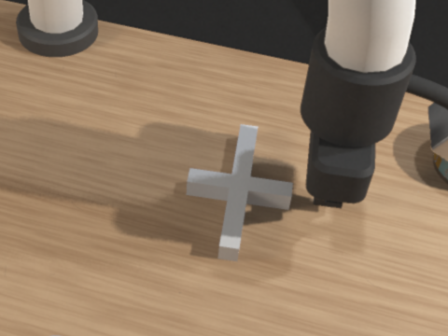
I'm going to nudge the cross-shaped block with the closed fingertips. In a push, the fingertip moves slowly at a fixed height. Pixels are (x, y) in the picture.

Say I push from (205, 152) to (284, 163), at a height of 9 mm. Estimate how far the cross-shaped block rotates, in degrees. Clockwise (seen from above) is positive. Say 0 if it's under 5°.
40
